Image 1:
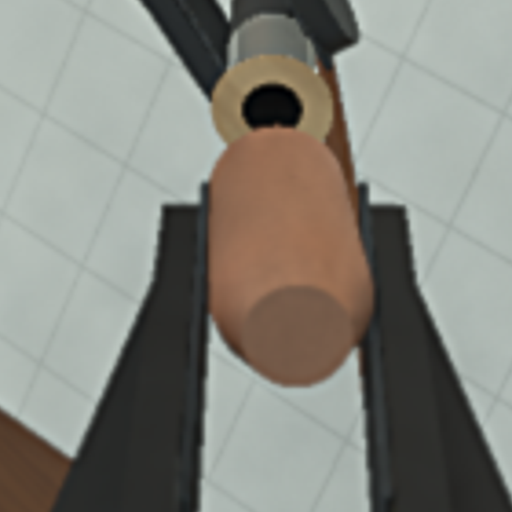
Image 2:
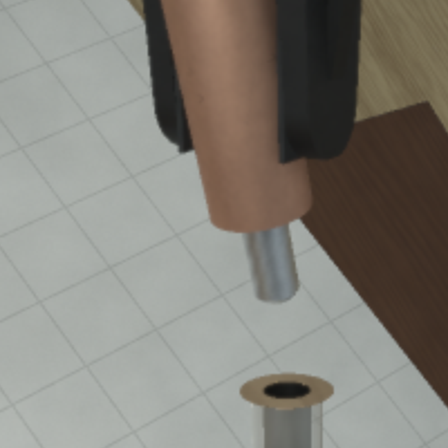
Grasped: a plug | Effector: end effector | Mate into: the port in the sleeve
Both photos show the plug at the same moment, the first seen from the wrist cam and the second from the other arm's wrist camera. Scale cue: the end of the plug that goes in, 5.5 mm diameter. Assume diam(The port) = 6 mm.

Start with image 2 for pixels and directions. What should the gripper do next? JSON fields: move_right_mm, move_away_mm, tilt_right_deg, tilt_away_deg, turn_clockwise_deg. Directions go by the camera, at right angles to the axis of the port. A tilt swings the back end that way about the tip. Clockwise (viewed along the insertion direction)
{"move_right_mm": 0.9, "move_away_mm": 1.6, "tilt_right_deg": 9, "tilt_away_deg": 10, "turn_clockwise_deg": 0}
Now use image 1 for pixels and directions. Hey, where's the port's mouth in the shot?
(272, 110)
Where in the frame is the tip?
(271, 158)
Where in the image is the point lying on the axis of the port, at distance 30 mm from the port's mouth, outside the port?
(270, 280)
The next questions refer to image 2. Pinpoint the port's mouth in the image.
(286, 390)
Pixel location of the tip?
(277, 296)
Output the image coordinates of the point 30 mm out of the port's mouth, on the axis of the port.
(283, 142)
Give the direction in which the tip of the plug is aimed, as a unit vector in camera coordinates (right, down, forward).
[0.15, 0.78, 0.61]
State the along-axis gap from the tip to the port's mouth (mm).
13 mm
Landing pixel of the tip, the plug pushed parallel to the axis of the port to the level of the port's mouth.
(279, 395)
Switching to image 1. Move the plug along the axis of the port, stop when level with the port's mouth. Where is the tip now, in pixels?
(271, 93)
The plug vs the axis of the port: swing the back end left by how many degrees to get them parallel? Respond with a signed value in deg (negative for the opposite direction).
+2
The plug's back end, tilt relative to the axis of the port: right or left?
right
